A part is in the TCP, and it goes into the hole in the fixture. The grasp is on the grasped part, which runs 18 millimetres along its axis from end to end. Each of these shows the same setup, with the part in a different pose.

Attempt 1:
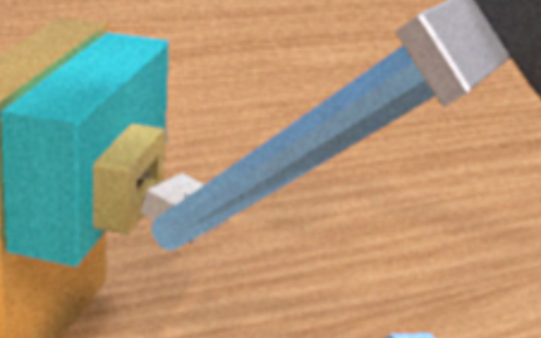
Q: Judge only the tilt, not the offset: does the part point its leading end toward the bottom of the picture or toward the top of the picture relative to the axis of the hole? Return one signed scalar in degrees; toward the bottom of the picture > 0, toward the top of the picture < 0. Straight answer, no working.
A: -18

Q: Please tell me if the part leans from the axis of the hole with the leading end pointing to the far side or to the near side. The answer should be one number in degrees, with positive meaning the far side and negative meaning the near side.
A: 10

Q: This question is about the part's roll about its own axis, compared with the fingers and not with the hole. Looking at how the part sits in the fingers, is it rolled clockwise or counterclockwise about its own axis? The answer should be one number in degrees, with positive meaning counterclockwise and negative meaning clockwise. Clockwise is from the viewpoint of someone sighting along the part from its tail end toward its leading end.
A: -4

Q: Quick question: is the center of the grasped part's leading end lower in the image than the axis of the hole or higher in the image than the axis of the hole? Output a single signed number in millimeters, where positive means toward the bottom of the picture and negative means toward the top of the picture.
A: 3

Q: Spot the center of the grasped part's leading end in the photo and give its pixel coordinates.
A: [161, 192]

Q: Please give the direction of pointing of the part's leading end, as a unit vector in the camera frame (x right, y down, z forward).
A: [-0.77, -0.45, 0.45]

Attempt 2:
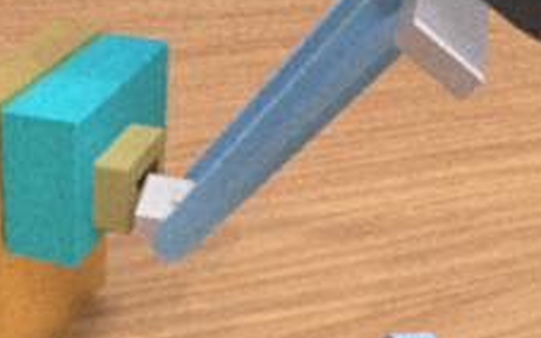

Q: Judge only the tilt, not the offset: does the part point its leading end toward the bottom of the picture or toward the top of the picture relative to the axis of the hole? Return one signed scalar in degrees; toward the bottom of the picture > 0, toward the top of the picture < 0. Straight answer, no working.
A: 1

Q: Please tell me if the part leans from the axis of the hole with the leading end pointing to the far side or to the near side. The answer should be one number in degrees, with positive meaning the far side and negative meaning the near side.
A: -9

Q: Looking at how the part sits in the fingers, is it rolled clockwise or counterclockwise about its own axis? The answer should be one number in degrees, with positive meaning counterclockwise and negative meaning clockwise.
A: 0

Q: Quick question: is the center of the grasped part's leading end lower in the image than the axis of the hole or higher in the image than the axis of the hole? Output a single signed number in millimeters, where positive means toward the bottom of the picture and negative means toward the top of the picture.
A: 7

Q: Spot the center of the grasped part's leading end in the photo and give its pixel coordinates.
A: [141, 204]

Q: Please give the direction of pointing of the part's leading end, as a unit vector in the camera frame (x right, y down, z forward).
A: [-0.97, -0.16, 0.19]

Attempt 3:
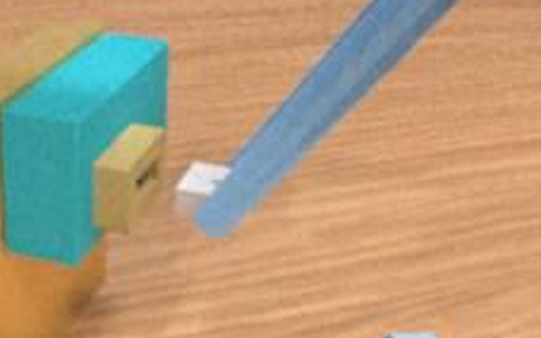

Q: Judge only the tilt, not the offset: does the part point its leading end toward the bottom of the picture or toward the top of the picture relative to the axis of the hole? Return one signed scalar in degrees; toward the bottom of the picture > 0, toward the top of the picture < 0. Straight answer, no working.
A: 0

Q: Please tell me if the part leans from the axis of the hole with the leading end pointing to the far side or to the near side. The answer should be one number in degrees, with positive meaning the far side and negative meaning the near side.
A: 0

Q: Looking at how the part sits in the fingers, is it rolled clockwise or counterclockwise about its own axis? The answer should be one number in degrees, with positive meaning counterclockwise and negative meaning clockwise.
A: 0

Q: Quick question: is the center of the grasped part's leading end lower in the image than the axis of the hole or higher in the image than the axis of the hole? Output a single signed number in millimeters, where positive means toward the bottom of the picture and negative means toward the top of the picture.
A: 0

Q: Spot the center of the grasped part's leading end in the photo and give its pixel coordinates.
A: [184, 186]

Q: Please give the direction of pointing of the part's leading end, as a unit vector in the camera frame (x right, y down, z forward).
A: [-0.93, -0.17, 0.33]

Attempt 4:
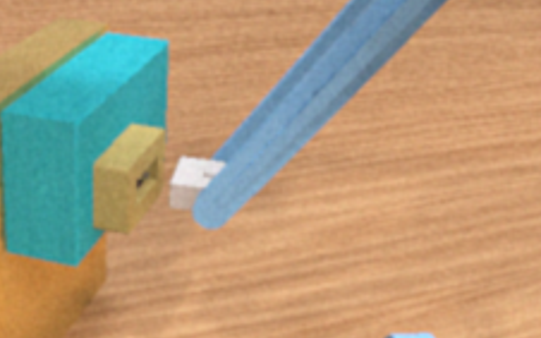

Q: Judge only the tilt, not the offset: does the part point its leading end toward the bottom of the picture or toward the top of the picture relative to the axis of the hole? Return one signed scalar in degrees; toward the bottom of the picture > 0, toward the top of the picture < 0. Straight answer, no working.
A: 2

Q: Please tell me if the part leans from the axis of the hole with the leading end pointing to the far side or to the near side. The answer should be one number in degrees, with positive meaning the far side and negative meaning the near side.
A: -8

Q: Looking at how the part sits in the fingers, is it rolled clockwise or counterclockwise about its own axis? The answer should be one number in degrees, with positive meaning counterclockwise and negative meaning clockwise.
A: 0

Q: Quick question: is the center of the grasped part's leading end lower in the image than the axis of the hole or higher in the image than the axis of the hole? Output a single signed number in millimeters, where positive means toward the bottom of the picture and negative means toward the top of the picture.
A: -1

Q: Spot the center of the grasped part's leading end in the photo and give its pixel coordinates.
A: [174, 181]

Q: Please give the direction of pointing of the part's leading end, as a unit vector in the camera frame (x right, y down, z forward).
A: [-0.97, -0.13, 0.21]

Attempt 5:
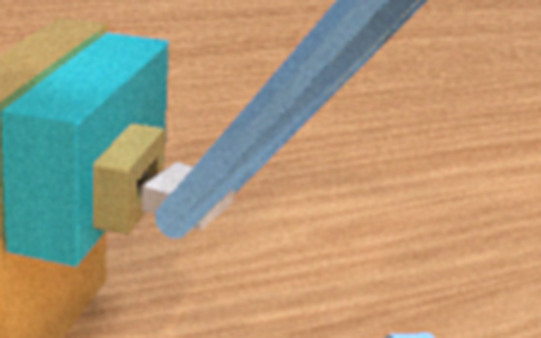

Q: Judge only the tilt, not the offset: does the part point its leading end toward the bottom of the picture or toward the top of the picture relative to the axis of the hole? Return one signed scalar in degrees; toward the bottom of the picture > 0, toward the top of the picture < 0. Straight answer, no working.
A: -6

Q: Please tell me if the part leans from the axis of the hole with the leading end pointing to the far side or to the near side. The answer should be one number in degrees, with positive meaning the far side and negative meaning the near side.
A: 10

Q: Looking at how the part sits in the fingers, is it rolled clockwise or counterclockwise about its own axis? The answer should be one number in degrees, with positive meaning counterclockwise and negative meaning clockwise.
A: 0

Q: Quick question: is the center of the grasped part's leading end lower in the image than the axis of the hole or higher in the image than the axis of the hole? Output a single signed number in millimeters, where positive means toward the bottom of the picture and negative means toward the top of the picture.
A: 1

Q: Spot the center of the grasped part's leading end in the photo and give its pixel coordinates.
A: [159, 185]

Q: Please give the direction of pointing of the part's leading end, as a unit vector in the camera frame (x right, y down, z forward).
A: [-0.83, -0.26, 0.49]

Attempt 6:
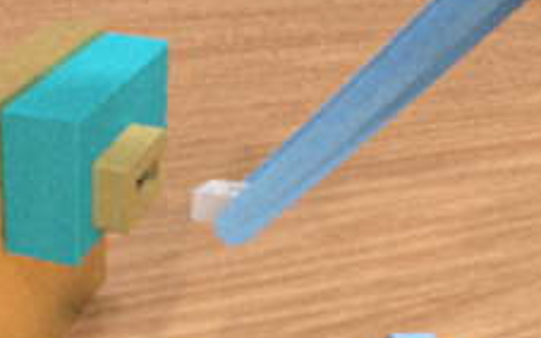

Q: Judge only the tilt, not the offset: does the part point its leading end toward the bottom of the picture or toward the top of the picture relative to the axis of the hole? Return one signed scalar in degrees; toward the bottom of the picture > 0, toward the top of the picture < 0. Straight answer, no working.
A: 3

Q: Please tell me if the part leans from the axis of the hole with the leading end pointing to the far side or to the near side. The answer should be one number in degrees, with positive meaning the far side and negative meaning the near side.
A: 2

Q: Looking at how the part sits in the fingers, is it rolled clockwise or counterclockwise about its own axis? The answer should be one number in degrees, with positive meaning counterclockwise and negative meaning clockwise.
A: -7

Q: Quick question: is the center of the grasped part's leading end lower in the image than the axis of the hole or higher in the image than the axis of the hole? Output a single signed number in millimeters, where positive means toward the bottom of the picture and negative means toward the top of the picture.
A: 2

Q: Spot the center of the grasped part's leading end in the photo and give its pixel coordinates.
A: [200, 198]

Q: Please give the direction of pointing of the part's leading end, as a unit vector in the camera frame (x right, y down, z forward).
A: [-0.92, -0.11, 0.37]

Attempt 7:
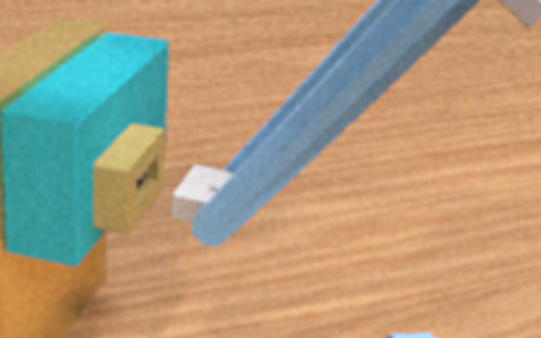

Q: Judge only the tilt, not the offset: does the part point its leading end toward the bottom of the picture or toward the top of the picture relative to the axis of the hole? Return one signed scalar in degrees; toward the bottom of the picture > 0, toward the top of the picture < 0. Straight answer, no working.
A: -3

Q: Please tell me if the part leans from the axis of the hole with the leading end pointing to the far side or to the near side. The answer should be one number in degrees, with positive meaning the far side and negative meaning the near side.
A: 1

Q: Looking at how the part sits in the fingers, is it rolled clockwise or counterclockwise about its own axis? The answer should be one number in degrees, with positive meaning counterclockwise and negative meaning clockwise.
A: 0

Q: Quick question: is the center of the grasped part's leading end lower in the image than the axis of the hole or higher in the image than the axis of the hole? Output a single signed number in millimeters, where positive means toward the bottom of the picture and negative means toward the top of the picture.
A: 1

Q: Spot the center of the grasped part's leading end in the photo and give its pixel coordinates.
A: [182, 190]

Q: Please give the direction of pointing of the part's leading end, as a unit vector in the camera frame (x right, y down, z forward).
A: [-0.91, -0.23, 0.35]
